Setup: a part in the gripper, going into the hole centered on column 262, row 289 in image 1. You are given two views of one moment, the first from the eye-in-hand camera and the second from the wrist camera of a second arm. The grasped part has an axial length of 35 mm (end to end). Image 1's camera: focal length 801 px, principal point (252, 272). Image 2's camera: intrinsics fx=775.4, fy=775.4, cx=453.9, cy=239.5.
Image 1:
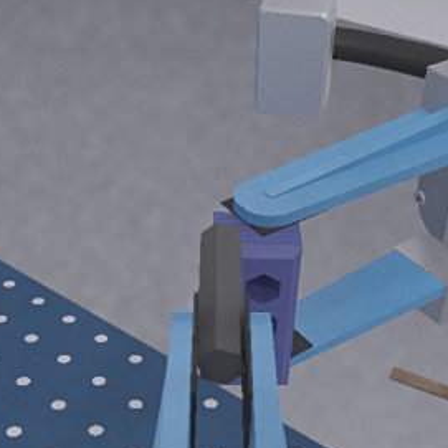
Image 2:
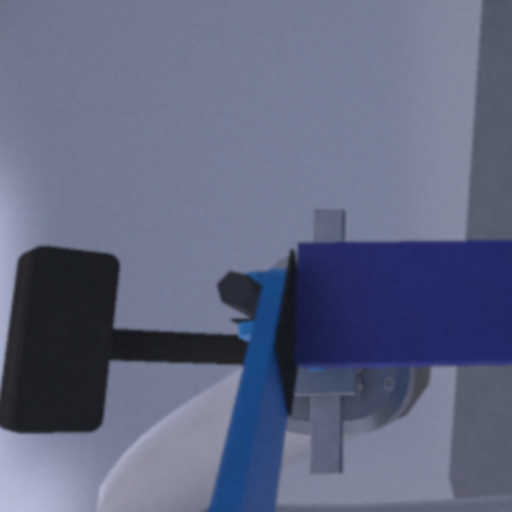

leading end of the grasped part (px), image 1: (221, 239)
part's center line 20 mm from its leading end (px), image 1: (221, 306)
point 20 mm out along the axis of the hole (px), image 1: (266, 346)
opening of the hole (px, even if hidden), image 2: (370, 322)
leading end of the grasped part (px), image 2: (234, 288)
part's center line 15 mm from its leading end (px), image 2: (249, 297)
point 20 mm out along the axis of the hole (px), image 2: (376, 332)
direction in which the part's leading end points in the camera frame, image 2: [0.04, -0.22, -0.98]
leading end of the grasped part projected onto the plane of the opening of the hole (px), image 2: (206, 269)
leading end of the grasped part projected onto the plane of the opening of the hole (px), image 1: (221, 175)

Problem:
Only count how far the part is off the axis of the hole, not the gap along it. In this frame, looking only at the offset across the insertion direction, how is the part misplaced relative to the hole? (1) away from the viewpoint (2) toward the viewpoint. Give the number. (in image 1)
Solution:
2

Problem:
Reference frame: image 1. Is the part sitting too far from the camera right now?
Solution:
No

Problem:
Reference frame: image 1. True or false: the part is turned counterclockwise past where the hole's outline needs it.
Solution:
True

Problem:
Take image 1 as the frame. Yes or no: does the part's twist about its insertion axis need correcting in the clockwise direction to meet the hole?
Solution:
Yes
